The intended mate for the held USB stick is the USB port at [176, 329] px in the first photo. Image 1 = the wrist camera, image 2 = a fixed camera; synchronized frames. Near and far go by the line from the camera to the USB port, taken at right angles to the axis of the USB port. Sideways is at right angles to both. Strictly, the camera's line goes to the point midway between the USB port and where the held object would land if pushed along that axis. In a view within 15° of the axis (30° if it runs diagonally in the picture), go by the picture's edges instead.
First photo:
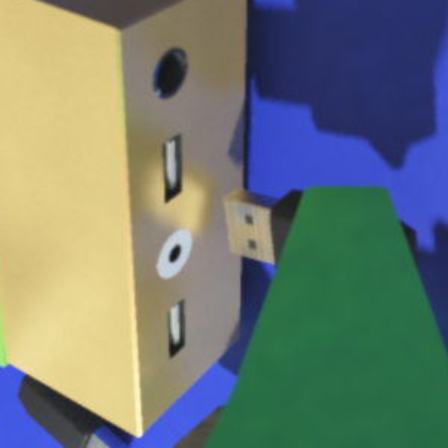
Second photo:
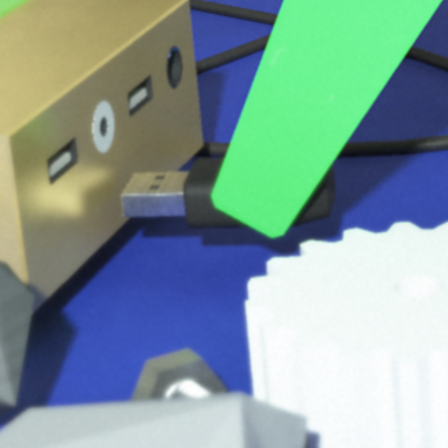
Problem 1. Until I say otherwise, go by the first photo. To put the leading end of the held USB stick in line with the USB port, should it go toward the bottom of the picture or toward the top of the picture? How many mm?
23 mm down
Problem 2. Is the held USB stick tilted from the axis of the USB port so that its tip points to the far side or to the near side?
far side
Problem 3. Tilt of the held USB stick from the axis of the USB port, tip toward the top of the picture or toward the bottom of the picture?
down
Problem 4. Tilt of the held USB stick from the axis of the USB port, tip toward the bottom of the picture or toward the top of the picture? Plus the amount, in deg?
7 degrees down
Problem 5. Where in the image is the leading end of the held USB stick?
(233,220)
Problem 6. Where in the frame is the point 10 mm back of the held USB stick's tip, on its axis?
(276,231)
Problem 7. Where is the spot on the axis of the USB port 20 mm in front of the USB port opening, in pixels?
(263,373)
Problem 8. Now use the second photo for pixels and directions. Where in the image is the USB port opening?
(62,161)
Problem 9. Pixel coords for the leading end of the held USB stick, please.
(128,194)
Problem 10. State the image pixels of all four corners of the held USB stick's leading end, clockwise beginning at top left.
(133,172), (136,194), (122,217), (120,194)
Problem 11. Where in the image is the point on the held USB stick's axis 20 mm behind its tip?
(235,192)
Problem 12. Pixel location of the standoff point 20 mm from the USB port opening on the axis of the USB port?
(169,165)
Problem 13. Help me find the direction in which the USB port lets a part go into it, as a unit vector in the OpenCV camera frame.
[-0.89, -0.02, 0.45]
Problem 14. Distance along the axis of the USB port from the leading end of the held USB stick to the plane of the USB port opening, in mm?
3 mm
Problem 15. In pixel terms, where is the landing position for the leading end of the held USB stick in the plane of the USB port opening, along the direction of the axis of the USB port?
(112,194)
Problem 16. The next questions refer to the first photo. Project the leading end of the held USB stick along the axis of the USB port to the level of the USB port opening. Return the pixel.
(220,214)
